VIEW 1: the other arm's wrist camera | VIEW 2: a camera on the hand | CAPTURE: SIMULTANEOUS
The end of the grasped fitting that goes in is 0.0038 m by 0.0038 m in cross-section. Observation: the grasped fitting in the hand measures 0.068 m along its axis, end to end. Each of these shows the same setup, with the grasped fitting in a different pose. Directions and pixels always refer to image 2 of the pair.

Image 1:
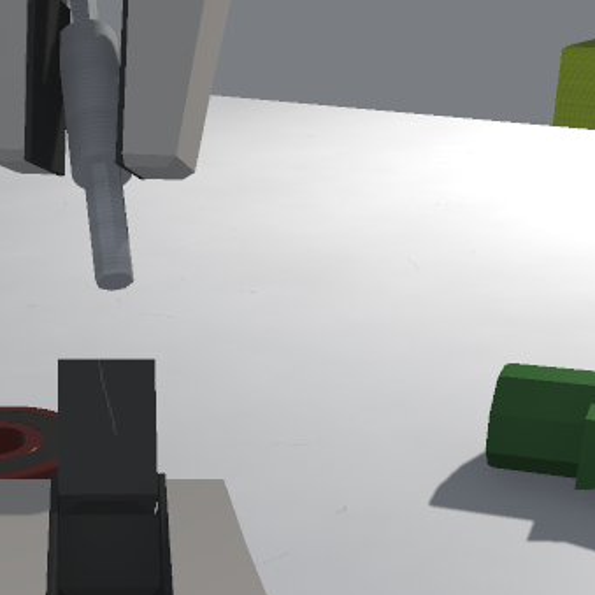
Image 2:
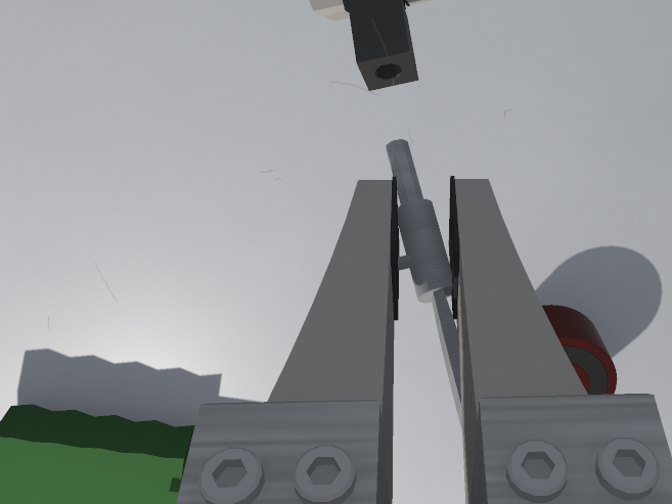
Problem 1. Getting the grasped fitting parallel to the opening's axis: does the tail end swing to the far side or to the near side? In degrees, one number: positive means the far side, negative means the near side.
1

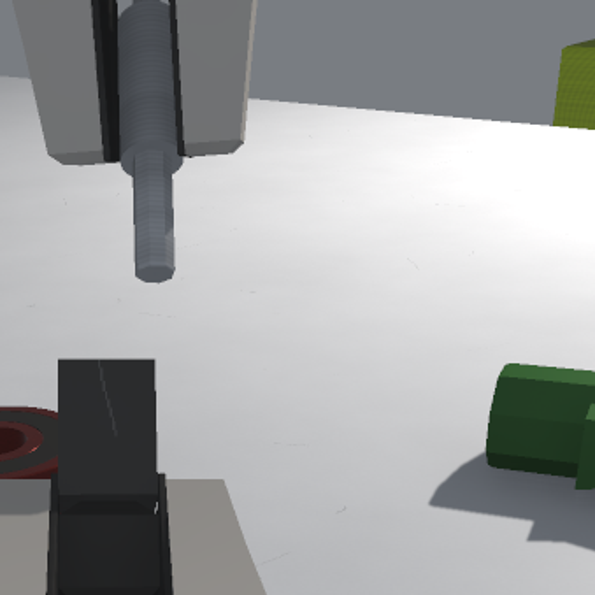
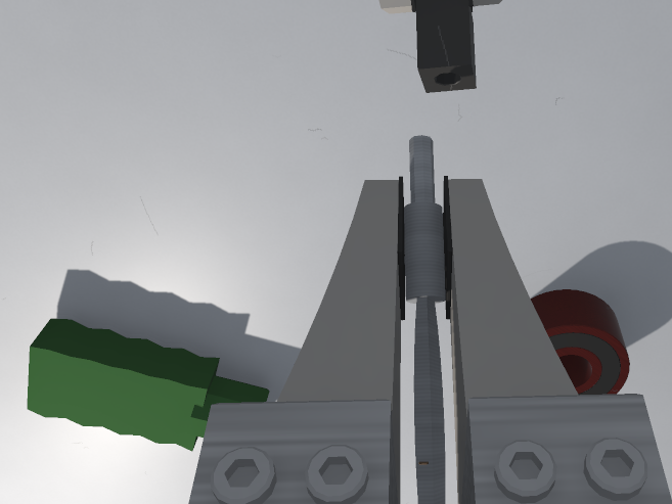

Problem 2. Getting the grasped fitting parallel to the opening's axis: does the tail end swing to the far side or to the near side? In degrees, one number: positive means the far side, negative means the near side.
1

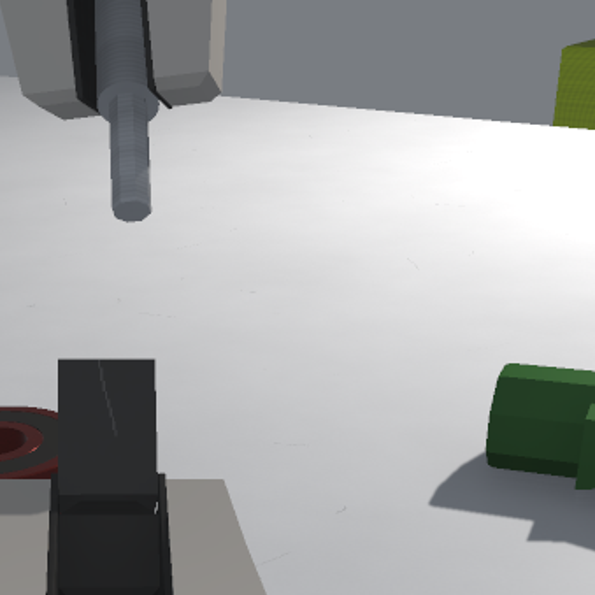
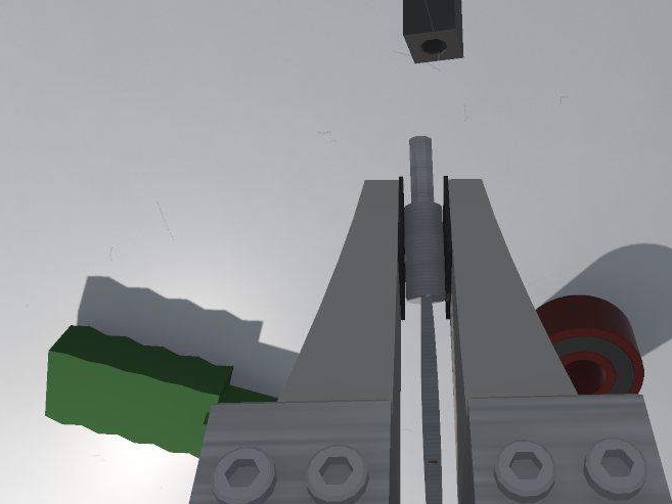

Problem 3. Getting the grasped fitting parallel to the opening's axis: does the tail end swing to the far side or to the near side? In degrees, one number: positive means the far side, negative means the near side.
-2

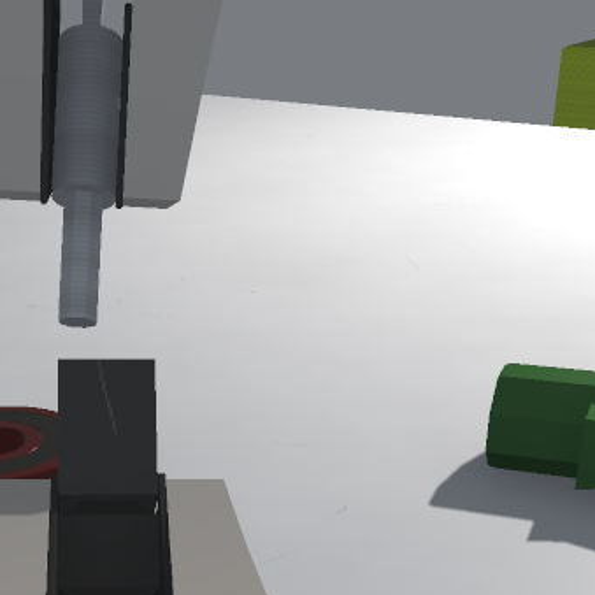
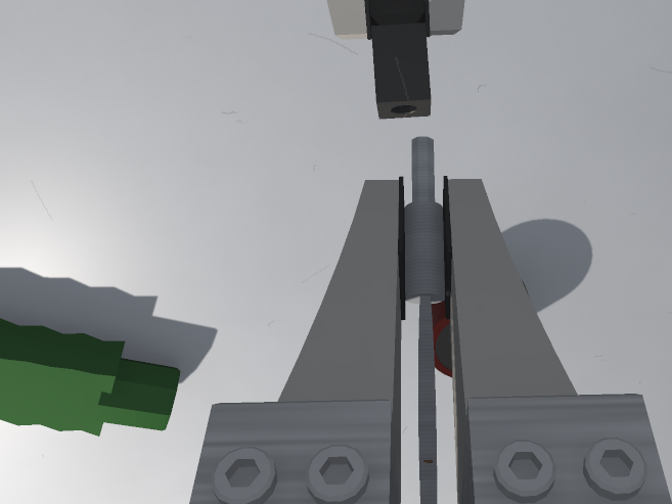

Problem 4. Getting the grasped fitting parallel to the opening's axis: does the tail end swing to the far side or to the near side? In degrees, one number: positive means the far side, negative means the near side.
11
